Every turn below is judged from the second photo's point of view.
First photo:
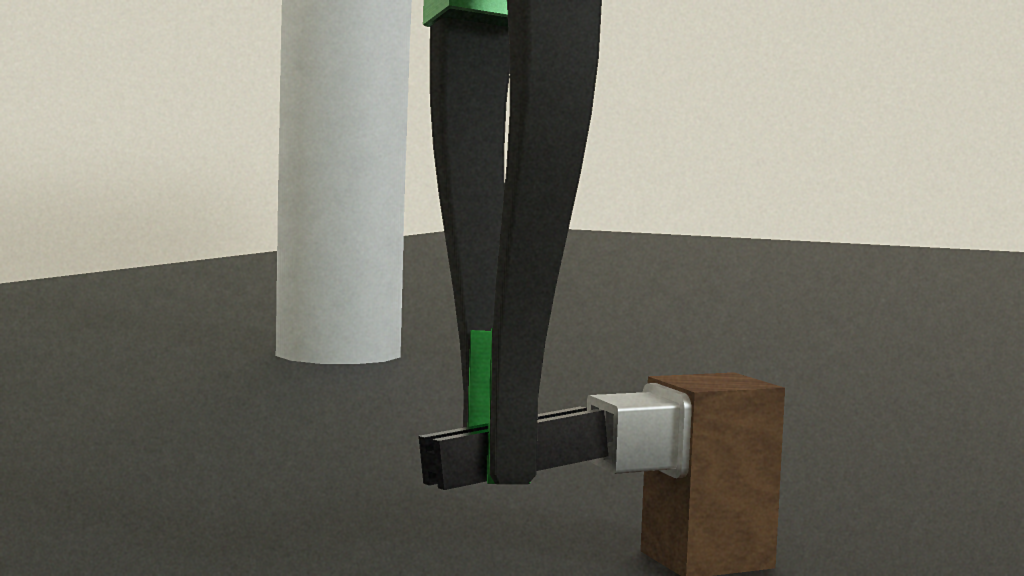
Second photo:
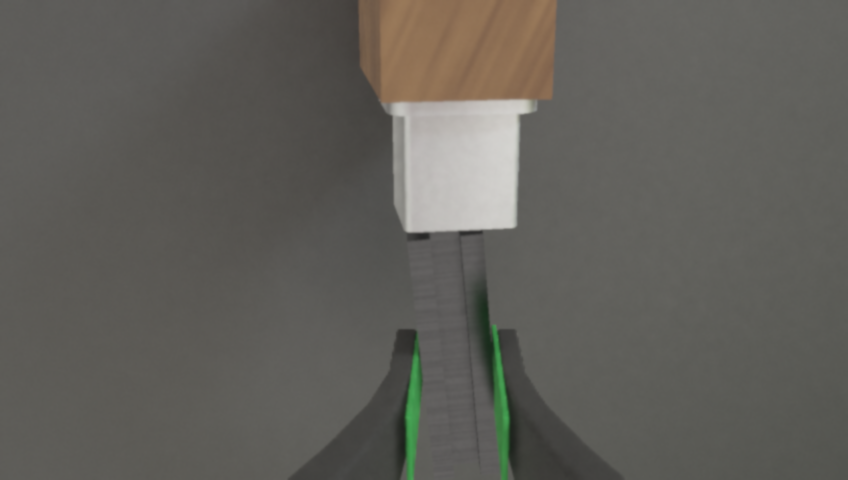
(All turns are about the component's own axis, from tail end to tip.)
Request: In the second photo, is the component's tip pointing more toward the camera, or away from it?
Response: toward
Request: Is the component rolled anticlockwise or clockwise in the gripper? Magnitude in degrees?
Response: anticlockwise, 4 deg
